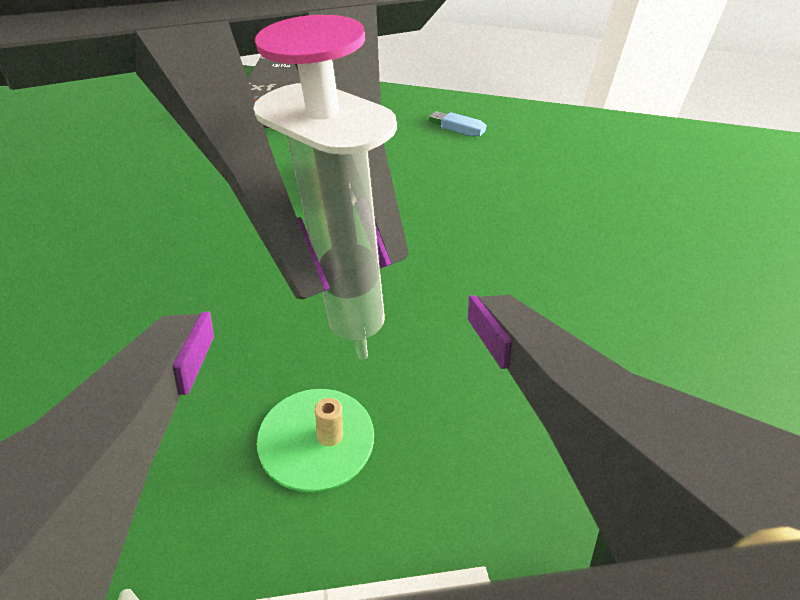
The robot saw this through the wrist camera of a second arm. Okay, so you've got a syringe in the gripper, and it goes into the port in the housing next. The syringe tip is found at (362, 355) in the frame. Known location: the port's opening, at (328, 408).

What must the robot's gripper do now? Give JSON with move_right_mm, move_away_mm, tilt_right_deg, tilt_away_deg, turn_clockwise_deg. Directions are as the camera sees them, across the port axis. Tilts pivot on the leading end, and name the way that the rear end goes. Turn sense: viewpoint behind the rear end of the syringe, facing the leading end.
{"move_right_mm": -12.0, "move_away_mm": -1.5, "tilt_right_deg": 6, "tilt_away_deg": 3, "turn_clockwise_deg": 0}
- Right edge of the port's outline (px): (334, 407)
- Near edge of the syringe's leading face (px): (363, 359)
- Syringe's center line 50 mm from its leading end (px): (342, 233)
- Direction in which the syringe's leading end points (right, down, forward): [0.05, 0.69, 0.72]
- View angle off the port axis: 35.5°
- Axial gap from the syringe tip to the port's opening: 25.2 mm
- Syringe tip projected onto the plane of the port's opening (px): (362, 402)
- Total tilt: 7.0°
